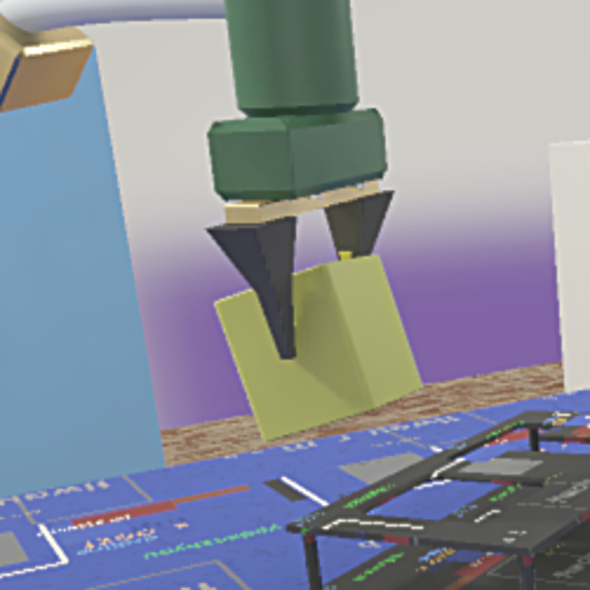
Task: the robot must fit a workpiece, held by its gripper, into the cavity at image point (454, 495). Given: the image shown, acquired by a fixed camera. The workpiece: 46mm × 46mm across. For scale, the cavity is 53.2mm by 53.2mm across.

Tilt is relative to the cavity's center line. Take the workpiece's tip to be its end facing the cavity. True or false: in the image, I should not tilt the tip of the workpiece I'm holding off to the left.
False

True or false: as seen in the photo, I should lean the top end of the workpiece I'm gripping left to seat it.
False

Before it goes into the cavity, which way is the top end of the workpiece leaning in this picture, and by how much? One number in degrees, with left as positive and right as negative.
12°

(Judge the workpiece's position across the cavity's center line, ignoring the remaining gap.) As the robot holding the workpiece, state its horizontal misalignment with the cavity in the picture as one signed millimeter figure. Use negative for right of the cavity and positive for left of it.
+36.3 mm

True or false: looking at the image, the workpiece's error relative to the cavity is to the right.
False

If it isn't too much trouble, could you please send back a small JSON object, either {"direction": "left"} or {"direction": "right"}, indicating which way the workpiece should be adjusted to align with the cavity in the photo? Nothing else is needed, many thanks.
{"direction": "right"}

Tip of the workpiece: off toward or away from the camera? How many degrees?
Toward, 9°

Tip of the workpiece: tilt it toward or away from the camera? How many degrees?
Away, 9°
